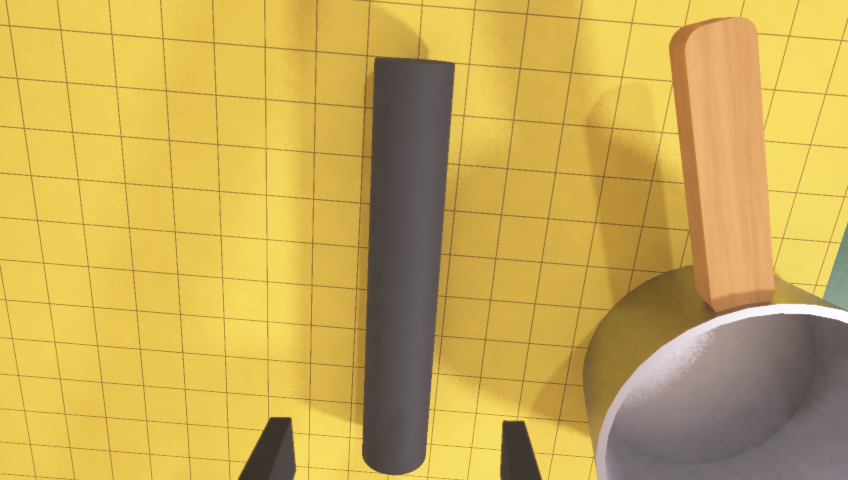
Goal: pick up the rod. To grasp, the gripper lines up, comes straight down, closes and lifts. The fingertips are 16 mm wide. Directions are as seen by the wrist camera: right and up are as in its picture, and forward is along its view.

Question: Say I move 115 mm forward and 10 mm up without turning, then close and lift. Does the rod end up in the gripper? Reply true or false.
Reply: true
